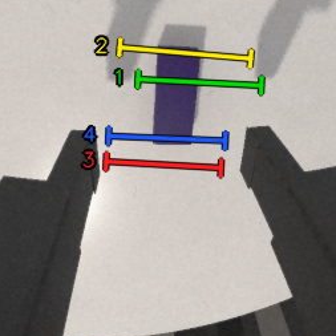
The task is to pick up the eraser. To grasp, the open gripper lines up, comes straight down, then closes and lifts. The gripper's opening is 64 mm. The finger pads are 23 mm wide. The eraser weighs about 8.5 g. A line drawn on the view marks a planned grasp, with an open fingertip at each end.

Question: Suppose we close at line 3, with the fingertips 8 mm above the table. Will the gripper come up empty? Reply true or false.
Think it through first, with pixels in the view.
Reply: Open fingertips: [106, 161] and [220, 167]
Way in: clear.
Between the pads: nothing. They close 4 mm to the side of it.
Answer: true
